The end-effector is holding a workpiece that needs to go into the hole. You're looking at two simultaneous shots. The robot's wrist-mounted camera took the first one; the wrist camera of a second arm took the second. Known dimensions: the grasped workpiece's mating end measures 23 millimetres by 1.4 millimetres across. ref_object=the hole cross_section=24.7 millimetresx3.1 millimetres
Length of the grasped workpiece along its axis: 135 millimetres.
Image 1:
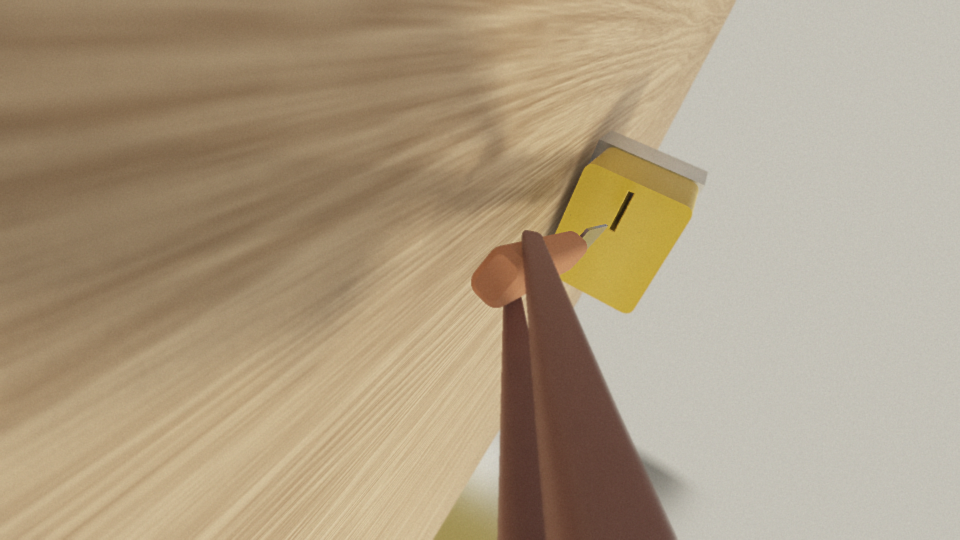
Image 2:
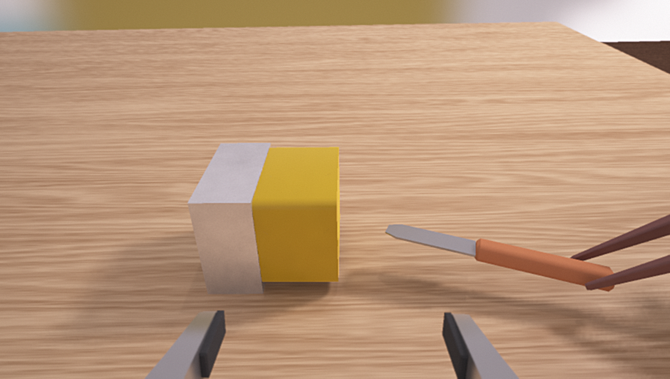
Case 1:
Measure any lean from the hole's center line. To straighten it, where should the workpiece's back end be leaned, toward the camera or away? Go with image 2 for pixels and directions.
It should be leaned away from the camera.

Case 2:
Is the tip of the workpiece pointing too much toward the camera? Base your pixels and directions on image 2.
No

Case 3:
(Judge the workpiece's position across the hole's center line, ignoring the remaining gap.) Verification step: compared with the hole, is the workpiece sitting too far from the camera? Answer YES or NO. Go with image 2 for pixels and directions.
YES

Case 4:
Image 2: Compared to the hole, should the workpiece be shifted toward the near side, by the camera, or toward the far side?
Toward the near side, 9.2 mm.

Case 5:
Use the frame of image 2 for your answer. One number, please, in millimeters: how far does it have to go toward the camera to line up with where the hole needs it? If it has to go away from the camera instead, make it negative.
+9.2 mm

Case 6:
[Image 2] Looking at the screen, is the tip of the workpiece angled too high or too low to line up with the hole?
Too high

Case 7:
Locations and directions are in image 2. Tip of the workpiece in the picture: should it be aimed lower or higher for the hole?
lower

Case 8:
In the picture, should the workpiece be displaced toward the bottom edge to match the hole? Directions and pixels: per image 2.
Yes

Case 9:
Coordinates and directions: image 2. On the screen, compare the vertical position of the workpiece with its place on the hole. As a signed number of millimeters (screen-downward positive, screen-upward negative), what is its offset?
-1.8 mm

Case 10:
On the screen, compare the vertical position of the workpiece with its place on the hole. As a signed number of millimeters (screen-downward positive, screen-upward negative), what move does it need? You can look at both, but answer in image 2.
+1.8 mm
